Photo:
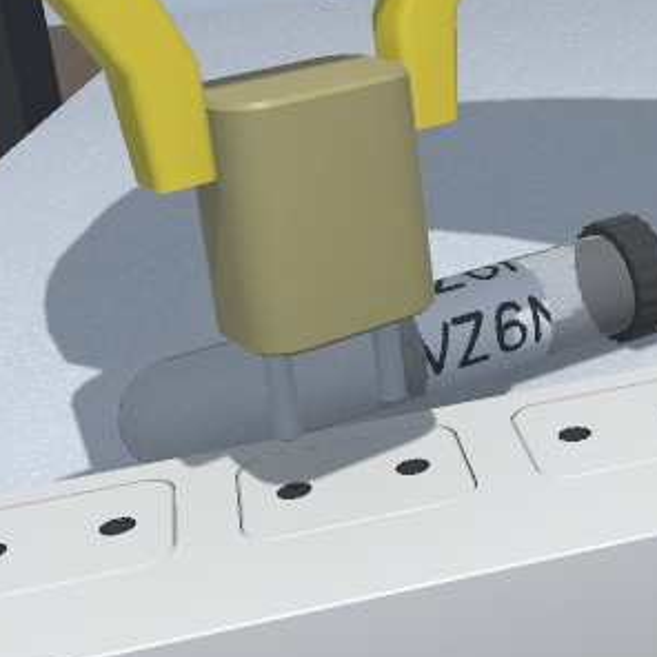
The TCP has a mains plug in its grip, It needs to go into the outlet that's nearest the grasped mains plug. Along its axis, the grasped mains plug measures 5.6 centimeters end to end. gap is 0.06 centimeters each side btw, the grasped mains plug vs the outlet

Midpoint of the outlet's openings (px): (354, 478)
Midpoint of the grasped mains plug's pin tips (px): (342, 417)
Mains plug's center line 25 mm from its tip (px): (322, 271)
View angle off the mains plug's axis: 66 degrees
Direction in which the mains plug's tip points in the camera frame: [0.07, 0.95, 0.29]
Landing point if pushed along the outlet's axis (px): (349, 467)
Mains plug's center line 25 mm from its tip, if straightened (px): (320, 271)

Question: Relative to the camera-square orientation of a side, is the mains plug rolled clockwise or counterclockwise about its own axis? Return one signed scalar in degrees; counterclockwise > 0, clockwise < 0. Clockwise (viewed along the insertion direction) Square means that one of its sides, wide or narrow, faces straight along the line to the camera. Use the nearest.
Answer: 26

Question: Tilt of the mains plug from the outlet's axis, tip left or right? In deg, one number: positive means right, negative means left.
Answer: -1

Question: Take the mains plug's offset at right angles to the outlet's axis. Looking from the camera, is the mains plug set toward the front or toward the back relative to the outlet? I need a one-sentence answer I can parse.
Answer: It is set toward the back.

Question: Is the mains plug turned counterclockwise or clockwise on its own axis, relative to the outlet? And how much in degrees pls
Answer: 23 degrees counterclockwise
